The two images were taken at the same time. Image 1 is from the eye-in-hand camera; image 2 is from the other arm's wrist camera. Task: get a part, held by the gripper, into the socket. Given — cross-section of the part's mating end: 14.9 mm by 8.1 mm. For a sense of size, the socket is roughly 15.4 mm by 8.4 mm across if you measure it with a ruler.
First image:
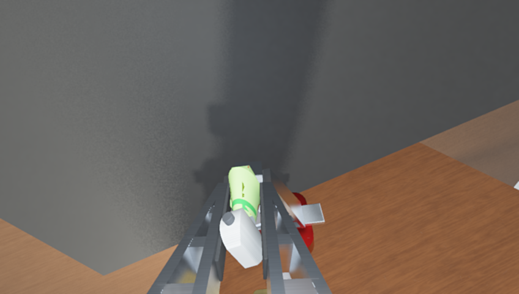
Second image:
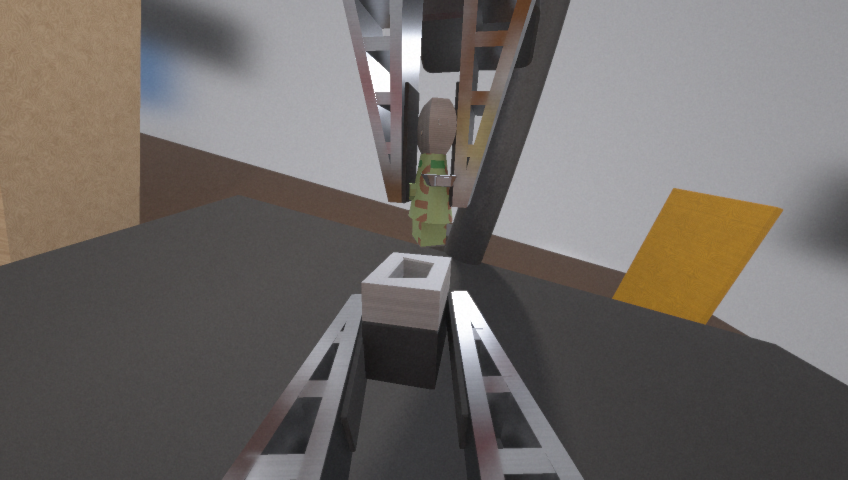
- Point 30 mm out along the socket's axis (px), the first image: [247, 257]
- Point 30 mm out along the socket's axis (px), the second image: [416, 139]
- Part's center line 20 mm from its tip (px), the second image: [432, 176]
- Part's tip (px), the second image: [428, 242]
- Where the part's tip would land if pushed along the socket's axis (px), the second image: [428, 246]
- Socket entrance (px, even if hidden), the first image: [248, 202]
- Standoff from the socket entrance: 1.5 mm
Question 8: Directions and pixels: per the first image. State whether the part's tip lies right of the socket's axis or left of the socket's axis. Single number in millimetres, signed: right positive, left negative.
-1.9
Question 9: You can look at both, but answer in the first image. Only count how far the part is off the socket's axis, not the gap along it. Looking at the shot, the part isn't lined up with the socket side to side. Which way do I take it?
Right
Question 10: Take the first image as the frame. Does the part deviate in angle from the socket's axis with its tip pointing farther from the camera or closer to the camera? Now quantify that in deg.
0.0 deg
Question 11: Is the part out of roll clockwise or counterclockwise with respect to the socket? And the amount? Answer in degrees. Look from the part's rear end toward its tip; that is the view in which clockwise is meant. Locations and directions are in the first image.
21.8 deg counterclockwise
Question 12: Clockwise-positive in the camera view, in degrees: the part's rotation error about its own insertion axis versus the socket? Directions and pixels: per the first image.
-21.8°
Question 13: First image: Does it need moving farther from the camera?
Yes.
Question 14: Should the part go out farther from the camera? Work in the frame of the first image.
Yes
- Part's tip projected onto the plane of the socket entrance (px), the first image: [246, 173]
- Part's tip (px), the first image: [246, 175]
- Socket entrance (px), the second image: [412, 268]
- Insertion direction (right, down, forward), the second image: [-0.04, 0.97, 0.24]
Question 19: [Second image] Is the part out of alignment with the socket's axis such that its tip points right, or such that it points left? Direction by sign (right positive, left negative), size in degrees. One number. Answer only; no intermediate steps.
-0.4
